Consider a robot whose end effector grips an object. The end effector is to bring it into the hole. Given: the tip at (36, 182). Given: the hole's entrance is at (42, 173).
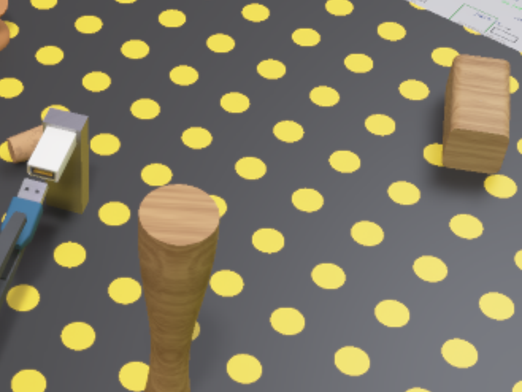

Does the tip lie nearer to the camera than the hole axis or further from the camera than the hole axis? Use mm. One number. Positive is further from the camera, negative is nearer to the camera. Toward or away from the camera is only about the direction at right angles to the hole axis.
0.7

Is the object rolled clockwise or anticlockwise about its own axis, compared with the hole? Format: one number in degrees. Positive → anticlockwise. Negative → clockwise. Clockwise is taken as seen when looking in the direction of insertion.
0

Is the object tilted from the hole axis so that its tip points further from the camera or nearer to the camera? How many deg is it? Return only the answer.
nearer, 11 degrees

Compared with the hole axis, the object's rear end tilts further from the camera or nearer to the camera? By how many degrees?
further, 11 degrees

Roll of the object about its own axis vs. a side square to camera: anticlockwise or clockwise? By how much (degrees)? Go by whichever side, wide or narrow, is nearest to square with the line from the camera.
anticlockwise, 17 degrees

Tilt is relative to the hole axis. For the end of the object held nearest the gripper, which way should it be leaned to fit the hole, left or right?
left

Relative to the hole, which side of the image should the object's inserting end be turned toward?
Right
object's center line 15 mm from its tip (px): (26, 208)
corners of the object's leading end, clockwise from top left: (24, 177), (47, 183), (48, 188), (25, 182)
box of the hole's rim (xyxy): [30, 166, 54, 179]
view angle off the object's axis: 63 degrees
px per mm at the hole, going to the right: 2.0
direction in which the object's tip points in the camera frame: [0.33, -0.82, 0.46]
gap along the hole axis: 6.7 mm
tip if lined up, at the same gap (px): (37, 182)
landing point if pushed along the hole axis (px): (41, 173)
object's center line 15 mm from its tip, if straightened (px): (25, 204)
